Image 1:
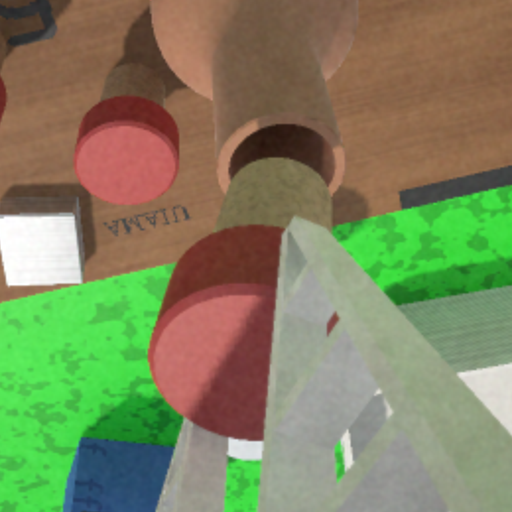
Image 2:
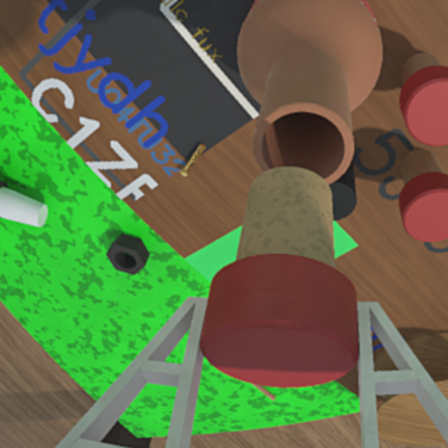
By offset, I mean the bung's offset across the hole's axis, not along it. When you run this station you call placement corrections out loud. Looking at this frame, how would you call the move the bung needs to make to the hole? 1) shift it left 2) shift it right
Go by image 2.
2
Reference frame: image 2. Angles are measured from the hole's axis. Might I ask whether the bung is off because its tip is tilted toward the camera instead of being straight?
Yes
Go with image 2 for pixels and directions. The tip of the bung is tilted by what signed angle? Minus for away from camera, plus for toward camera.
+12°
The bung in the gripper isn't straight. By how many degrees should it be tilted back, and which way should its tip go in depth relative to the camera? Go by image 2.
12°, tip away from the camera
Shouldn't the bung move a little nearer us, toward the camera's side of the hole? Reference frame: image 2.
Yes
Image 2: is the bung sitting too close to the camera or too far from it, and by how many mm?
too far from the camera, 3.6 mm
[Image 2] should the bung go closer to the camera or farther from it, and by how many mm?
closer to the camera, 3.6 mm
